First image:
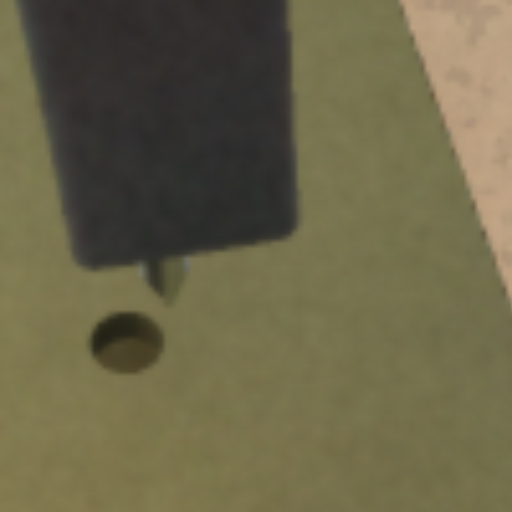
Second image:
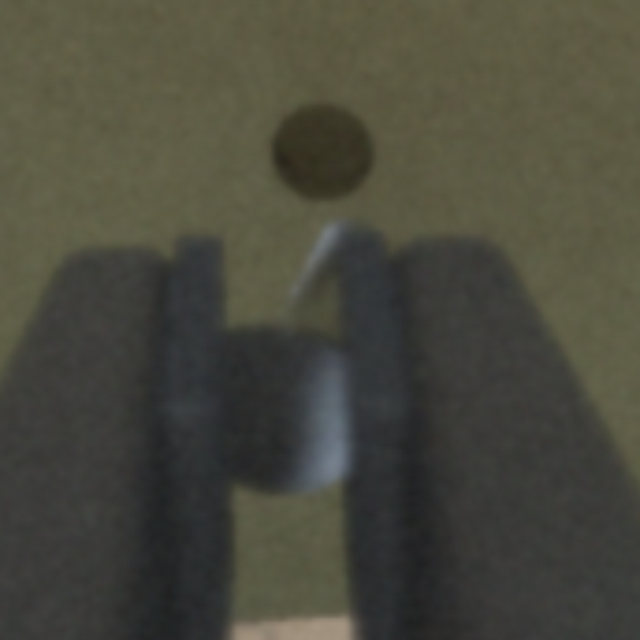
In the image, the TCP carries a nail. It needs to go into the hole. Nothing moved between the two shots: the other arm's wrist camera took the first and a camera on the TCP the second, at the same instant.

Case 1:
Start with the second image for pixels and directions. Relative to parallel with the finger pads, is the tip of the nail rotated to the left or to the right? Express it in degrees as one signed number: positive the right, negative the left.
11

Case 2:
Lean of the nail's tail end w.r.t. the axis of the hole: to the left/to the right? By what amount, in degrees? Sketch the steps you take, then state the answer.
Tip at [366, 220]
20 mm back along its center line: [308, 344]
If it were straight, that would be at [344, 364]
The difference has a component of 40.0 px to the left
At about 20.46 px/mm, that's 40.0 / 20.46 = 2.0 mm
Its tail end leans asin(2.0 / 20) = 6° that way, so its tip points to the right
So: 6° left

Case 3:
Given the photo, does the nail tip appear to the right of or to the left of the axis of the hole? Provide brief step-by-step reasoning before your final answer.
Tip at [366, 220], hole at [322, 153]
Gap along the axis ≈ 0.9 mm
Pushed straight in, it lands at [367, 215]
Its miss has a component of 55.6 px to the right
Scale that way ≈ 17.64 px/mm
Offset = 55.6 / 17.64 = 3.2 mm
So: right

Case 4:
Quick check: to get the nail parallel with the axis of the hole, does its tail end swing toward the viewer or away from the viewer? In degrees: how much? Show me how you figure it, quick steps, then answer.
If it were straight, the nail would be seen about 21° from end-on
It's seen about 19° from end-on
Its tail end leans 21 - 19 = 2° toward the viewer, so its tip points away from the viewer
So: 2° away

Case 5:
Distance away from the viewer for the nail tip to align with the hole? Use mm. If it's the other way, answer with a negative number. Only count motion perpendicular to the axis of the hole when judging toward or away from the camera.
-3.2

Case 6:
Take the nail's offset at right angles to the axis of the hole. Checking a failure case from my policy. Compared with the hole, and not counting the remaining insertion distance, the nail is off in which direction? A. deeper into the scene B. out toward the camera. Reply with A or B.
A
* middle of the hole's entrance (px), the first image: [127, 342]
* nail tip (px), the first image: [169, 303]
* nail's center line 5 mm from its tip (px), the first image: [164, 271]
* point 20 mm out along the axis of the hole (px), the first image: [114, 188]
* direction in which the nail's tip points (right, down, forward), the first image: [0.04, 0.38, 0.93]
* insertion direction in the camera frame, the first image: [0.01, 0.47, 0.89]
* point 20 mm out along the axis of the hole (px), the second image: [293, 285]
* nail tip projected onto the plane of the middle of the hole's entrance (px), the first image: [169, 309]
